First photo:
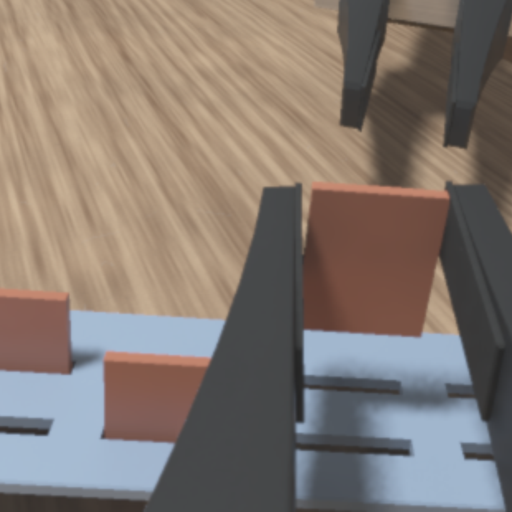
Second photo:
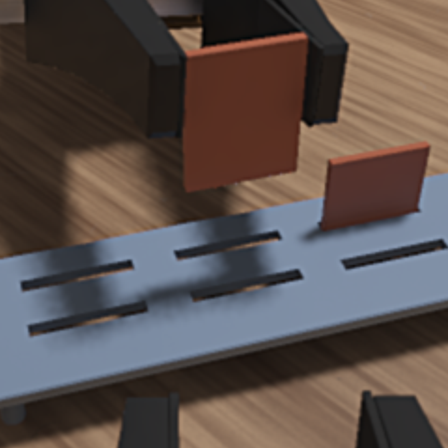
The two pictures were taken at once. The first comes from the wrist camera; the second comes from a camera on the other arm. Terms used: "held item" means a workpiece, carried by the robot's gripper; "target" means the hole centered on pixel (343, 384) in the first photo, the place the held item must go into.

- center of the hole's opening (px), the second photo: [247, 285]
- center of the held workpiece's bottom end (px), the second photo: [240, 179]
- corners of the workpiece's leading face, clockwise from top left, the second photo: [184, 187], [293, 166], [296, 172], [186, 193]
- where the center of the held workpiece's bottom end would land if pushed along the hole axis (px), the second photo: [238, 260]
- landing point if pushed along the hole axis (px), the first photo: [344, 418]
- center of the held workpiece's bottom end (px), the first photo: [358, 330]
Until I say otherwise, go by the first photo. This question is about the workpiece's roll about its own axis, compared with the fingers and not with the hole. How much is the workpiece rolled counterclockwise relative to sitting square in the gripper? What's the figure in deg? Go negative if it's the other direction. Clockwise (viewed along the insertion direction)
0
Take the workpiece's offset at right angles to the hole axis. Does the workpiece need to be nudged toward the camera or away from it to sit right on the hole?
Away from it
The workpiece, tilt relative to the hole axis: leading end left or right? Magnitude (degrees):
0°
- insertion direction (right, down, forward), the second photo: [0.03, 0.79, 0.61]
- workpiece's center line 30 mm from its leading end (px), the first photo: [379, 198]
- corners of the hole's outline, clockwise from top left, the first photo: [285, 373], [400, 380], [403, 395], [284, 387]
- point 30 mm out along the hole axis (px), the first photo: [361, 272]
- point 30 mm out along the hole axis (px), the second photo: [251, 177]
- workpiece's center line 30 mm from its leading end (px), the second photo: [244, 53]
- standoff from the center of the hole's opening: 23.3 mm
